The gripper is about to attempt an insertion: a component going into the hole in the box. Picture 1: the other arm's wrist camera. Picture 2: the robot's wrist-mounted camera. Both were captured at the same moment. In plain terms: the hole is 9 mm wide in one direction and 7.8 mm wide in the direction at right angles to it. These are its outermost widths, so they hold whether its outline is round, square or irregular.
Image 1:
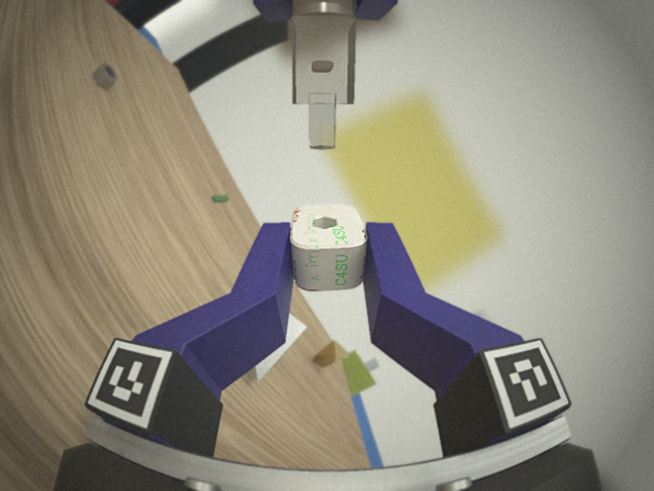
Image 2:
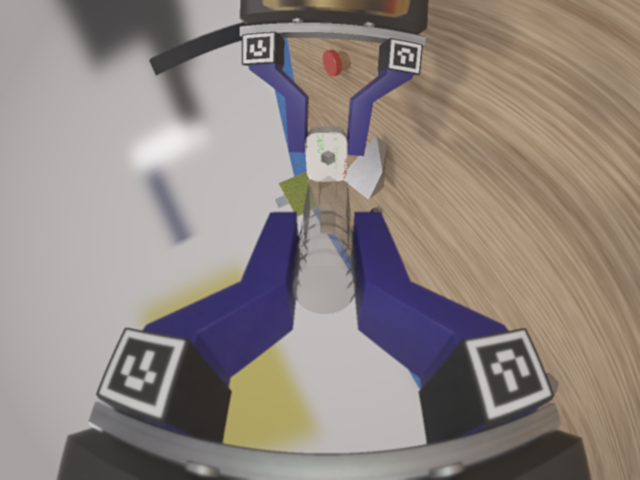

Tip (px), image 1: (322, 147)
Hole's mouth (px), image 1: (324, 221)
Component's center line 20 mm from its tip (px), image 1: (322, 81)
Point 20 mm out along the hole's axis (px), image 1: (323, 160)
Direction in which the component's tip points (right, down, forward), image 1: [-0.01, 0.84, 0.54]
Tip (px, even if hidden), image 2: (328, 183)
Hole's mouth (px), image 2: (328, 158)
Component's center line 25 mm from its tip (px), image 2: (327, 211)
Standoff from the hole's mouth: 23 mm
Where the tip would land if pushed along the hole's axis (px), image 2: (328, 166)
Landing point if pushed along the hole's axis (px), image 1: (323, 215)
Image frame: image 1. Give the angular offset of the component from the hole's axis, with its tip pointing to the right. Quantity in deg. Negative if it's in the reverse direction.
-1
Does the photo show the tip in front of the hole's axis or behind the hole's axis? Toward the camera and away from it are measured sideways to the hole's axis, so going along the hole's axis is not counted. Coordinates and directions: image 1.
Behind
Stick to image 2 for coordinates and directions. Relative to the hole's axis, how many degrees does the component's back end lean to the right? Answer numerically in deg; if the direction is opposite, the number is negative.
-1
